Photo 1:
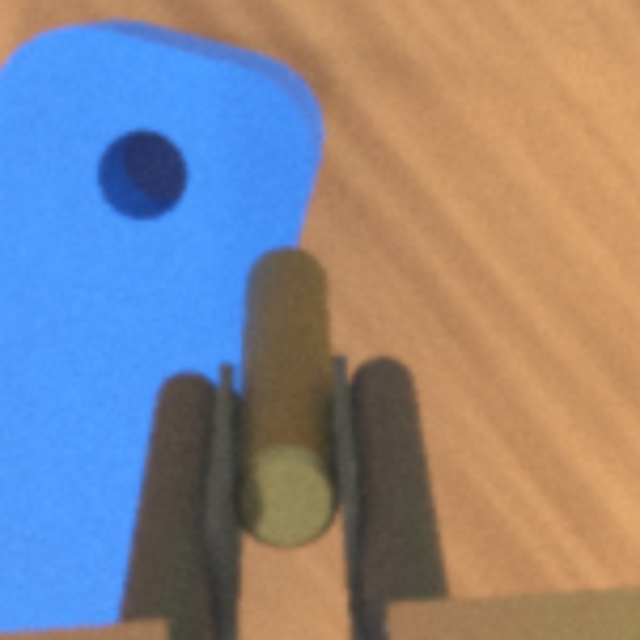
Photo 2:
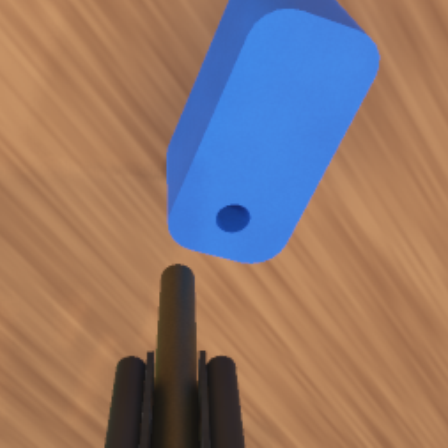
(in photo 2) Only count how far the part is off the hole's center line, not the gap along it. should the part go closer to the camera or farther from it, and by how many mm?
farther from the camera, 9.1 mm

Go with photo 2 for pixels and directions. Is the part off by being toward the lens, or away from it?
Toward the lens, 9.1 mm.

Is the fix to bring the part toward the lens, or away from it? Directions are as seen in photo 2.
Away from the lens, 9.1 mm.

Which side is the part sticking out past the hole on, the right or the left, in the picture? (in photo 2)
left

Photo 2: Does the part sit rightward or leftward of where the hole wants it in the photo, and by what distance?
Leftward, 13.5 mm

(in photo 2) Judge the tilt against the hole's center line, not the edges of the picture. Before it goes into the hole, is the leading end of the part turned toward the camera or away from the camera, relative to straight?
away

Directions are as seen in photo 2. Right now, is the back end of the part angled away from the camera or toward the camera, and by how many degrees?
Toward the camera, 10 degrees

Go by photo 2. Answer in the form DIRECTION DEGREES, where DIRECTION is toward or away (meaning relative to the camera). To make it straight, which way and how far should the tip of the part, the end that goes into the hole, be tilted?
toward 10
